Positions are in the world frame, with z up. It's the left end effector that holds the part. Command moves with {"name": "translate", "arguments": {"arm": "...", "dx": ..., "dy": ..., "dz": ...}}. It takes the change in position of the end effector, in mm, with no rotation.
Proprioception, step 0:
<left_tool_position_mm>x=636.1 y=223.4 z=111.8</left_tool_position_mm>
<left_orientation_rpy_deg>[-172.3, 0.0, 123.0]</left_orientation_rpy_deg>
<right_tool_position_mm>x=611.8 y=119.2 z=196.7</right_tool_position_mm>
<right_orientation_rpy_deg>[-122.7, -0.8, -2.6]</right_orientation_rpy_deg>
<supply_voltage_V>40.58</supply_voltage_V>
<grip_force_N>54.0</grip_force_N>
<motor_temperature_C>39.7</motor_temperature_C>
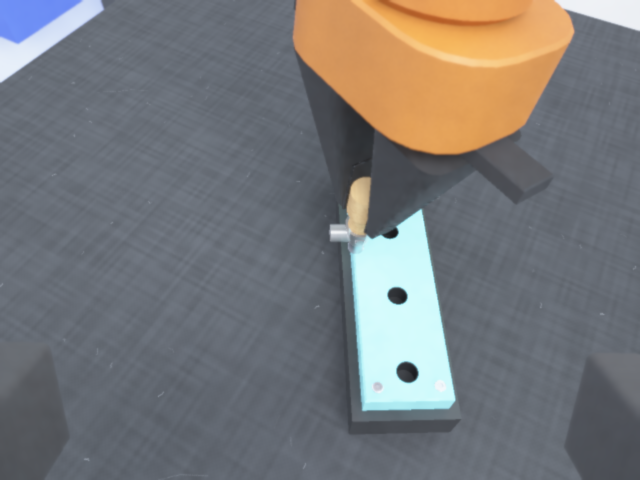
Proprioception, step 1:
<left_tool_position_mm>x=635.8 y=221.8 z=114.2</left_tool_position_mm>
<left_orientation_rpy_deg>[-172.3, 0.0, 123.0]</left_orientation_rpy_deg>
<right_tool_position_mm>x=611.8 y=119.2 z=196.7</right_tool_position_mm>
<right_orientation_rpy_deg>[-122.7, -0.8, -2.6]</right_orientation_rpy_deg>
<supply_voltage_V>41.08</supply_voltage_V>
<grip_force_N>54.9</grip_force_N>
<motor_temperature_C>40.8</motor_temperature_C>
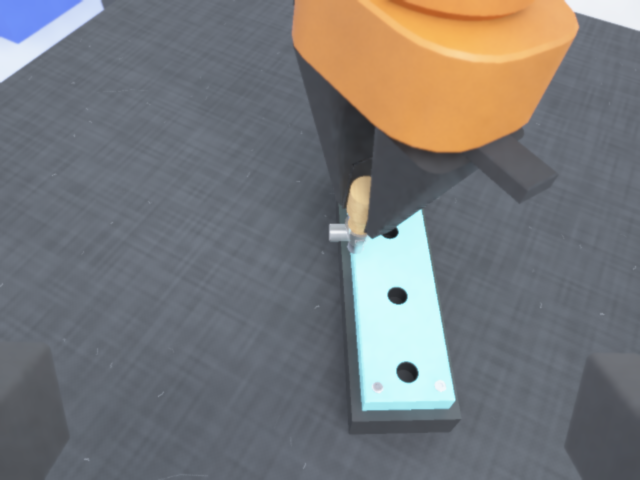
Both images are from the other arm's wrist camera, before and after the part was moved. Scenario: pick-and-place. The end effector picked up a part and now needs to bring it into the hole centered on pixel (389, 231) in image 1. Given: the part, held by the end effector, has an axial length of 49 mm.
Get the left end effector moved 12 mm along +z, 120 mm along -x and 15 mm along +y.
{"name": "translate", "arguments": {"arm": "left", "dx": -120.0, "dy": 15.0, "dz": 12.0}}
